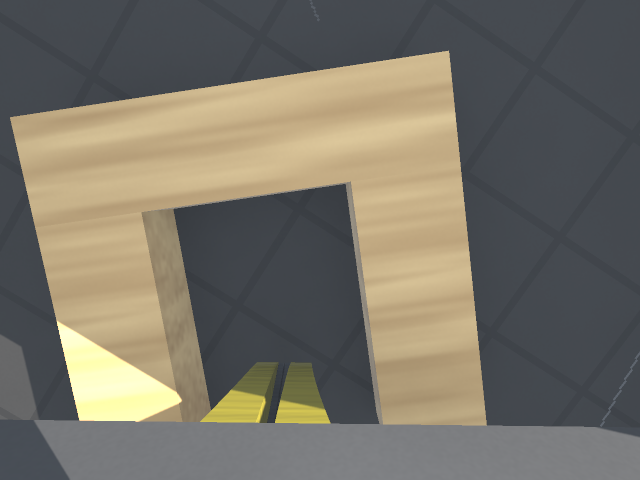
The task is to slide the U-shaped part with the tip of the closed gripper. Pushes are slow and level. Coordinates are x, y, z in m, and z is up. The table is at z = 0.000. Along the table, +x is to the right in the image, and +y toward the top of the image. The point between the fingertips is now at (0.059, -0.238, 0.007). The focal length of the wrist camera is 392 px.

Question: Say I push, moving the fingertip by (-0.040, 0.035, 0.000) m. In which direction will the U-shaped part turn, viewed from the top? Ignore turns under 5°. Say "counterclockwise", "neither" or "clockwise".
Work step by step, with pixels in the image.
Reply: The push goes from (284, 368) to (139, 248).
In the image, it goes mostly left.
The center of mass is at (261, 251).
The push's line passes below the center of mass.
Pushing left, below the center of mass, turns it clockwise.
Answer: clockwise

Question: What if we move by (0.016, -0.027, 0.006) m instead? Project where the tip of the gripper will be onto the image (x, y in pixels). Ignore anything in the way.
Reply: (340, 469)
